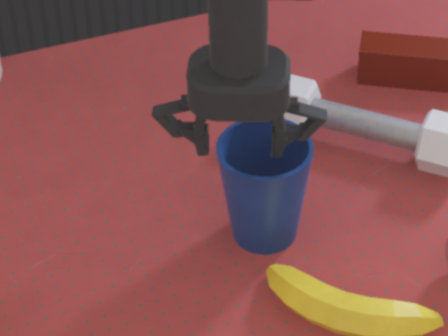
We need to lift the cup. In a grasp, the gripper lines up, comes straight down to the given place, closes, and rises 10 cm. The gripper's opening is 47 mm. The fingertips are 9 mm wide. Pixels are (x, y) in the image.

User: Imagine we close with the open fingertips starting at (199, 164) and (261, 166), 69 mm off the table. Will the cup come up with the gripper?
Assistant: Yes
